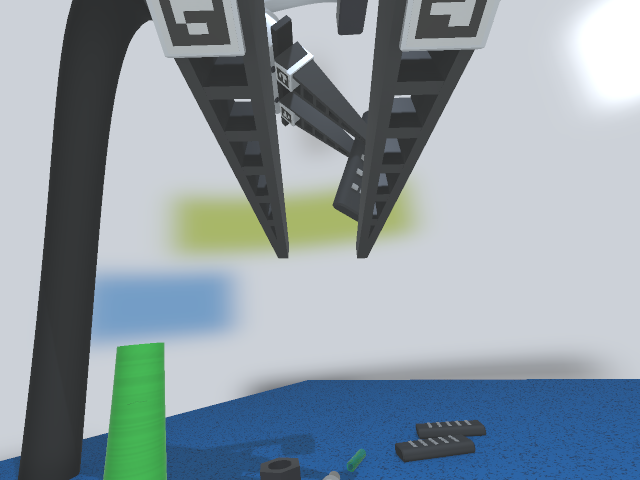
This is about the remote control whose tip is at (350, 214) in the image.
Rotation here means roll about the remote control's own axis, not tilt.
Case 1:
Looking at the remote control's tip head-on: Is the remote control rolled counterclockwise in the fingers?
No
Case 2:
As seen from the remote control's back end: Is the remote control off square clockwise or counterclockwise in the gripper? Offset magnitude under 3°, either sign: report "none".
Counterclockwise
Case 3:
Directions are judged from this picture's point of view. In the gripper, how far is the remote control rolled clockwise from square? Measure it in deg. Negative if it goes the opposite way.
+31.6
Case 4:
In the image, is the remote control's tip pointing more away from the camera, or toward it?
Toward
